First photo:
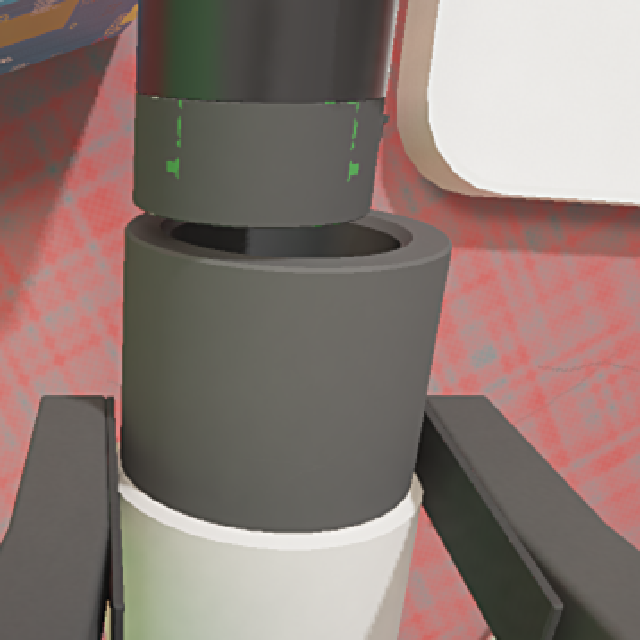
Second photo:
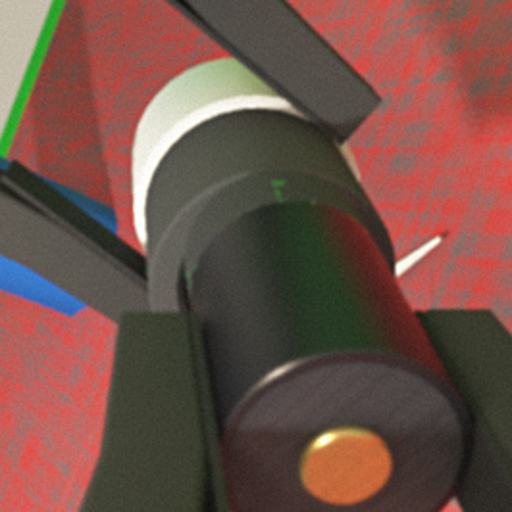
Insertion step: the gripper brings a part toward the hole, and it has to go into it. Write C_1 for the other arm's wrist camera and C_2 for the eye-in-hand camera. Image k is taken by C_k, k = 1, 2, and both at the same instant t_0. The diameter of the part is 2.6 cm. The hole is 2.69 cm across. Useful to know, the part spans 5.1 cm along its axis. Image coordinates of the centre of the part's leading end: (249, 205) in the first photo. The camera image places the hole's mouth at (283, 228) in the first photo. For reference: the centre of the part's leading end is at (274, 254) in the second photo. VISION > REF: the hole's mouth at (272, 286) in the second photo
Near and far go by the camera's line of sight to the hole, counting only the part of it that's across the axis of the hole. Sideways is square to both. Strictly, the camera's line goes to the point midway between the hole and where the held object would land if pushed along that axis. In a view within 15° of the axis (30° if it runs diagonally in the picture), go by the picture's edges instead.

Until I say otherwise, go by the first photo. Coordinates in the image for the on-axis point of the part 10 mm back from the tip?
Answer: (256, 111)

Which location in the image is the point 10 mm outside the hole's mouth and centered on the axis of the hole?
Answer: (292, 140)

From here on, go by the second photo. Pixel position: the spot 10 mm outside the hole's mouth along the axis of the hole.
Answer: (282, 318)

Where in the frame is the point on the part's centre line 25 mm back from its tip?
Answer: (303, 339)

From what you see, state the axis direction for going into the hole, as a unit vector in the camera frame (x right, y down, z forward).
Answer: [-0.01, -0.51, 0.86]

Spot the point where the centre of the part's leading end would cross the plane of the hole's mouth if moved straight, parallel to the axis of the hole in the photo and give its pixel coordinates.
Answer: (271, 244)

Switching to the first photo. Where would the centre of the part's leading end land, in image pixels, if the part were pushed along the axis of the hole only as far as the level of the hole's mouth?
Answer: (246, 237)

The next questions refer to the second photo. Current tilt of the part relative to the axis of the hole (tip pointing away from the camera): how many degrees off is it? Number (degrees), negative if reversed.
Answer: 0

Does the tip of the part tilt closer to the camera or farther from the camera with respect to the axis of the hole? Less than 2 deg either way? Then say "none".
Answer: none

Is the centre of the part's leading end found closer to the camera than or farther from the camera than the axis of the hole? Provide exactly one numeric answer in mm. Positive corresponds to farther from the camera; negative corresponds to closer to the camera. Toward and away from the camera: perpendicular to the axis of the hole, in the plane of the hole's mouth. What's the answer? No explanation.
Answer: -7

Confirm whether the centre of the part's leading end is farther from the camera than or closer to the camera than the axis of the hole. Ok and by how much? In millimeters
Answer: 7 mm closer
